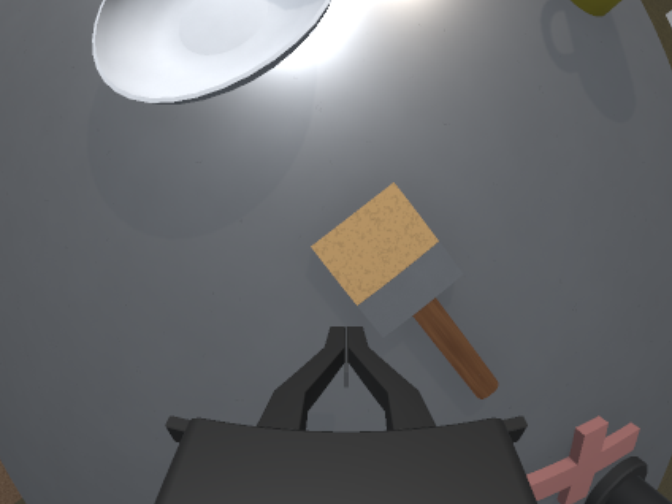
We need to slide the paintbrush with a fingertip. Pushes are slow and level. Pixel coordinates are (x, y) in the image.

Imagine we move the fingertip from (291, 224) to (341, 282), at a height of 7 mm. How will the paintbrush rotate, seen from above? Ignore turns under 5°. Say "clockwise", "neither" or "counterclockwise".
counterclockwise
